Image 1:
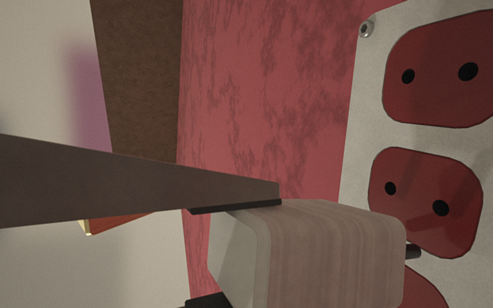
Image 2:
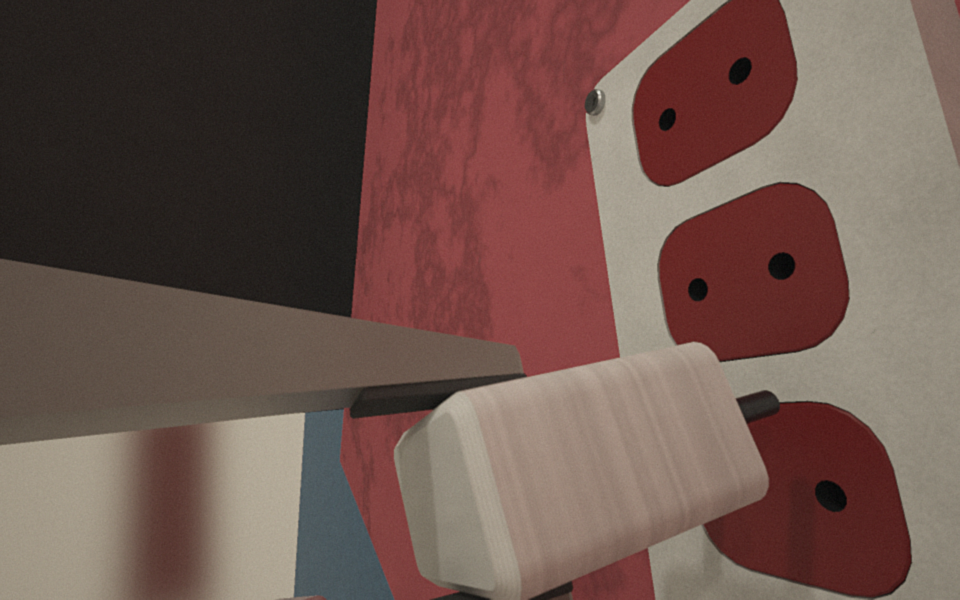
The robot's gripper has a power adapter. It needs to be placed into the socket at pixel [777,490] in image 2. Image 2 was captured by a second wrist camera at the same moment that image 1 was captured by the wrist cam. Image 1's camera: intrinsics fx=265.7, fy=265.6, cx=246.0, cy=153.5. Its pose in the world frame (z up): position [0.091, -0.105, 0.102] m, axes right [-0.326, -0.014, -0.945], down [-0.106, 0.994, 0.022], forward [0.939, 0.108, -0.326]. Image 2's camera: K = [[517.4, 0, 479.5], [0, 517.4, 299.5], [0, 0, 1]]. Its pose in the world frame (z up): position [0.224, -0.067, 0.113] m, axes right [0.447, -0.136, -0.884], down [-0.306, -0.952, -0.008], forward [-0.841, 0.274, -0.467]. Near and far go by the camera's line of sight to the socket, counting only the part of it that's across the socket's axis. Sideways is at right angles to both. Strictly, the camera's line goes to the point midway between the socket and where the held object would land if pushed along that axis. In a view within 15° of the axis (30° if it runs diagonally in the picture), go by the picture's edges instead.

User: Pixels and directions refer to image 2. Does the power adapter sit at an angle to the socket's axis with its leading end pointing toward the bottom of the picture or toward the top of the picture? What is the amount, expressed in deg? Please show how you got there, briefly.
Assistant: Leading end at (727, 413)
50 mm back along its center line: (488, 487)
If it were straight, that would be at (492, 447)
The difference has a component of 36.5 px toward the bottom of the picture
At about 7.36 px/mm, that's 36.5 / 7.36 = 5.0 mm
Its tail end leans asin(5.0 / 50) = 6° that way, so its leading end points toward the top of the picture
Answer: 6° up
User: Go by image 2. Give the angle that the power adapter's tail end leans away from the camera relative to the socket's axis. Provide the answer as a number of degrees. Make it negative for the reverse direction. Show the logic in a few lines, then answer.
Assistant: If it were straight, the power adapter would be seen about 38° from end-on
It's seen about 42° from end-on
Its tail end leans 42 - 38 = 4° further from the camera, so its leading end points nearer to the camera
Answer: +4
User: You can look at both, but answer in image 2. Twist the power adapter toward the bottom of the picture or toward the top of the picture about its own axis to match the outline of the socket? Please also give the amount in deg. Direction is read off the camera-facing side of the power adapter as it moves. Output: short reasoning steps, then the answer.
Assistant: Across its leading end, its midline runs from (722, 402) to (731, 424)
Matched to the socket, that would run from (724, 402) to (730, 425)
So it's rolled about 11° toward the top of the picture
Answer: 11° down
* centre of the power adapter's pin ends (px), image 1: (388, 241)
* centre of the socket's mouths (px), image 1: (413, 197)
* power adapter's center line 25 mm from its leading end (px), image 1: (330, 245)
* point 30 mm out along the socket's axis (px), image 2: (662, 520)
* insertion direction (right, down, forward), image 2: [0.88, 0.01, 0.47]
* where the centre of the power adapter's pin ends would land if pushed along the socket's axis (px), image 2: (758, 409)
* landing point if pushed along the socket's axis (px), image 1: (407, 238)
